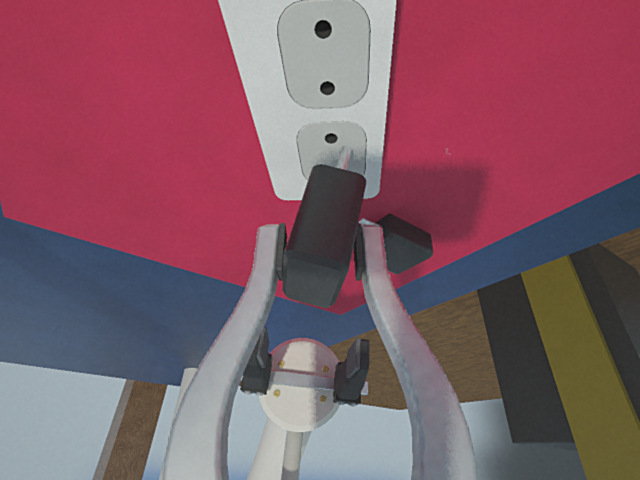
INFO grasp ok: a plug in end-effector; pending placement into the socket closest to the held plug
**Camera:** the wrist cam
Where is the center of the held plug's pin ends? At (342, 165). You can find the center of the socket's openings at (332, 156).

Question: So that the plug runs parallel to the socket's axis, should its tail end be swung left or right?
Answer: Right
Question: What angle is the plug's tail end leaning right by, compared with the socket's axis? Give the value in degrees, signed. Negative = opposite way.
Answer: -10.5
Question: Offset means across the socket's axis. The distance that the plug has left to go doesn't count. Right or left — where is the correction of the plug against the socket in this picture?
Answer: Left
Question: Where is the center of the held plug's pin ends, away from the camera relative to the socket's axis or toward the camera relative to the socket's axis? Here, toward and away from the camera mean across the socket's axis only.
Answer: Away
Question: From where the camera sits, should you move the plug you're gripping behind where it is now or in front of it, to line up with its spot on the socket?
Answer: In front
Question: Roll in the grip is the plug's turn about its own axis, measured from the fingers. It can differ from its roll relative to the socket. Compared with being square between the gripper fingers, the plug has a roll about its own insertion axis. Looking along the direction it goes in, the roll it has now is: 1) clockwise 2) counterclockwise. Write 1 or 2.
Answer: 1
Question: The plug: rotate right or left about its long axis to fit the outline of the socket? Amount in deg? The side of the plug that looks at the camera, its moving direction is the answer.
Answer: 11.5° left
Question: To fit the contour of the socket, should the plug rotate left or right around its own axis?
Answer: Left
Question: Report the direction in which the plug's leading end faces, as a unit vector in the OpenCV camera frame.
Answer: [0.22, -0.82, 0.52]
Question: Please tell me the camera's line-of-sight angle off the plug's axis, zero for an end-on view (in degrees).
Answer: 45.6
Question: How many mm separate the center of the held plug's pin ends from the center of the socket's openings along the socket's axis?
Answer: 3 mm
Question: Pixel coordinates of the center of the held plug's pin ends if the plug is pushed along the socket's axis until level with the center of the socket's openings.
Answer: (342, 160)
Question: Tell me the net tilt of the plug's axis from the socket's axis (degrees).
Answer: 10.5
